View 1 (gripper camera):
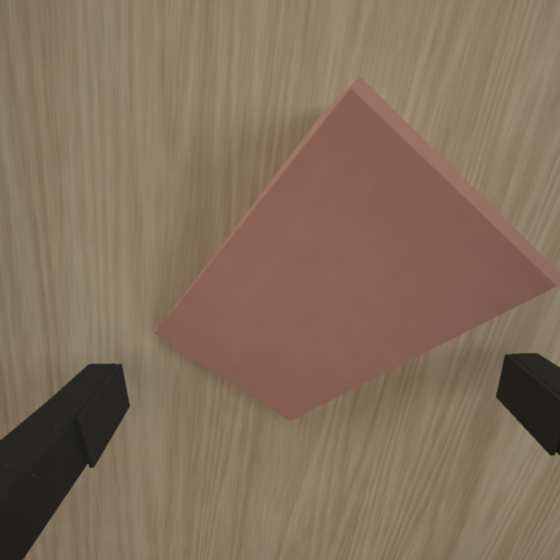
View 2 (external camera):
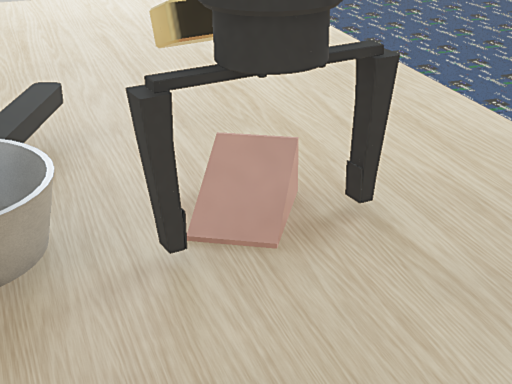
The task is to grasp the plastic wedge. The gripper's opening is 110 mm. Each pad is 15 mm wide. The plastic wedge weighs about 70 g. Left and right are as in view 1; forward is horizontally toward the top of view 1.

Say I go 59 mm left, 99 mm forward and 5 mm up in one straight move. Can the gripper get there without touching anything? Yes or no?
No
